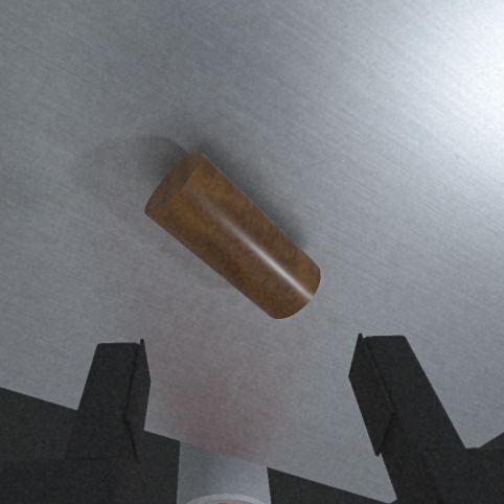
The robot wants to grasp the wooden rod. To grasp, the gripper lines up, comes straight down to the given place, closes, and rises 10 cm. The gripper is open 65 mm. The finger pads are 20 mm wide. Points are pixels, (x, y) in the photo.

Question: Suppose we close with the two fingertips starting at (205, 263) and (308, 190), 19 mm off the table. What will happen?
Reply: It's held firmly, and lifts cleanly.
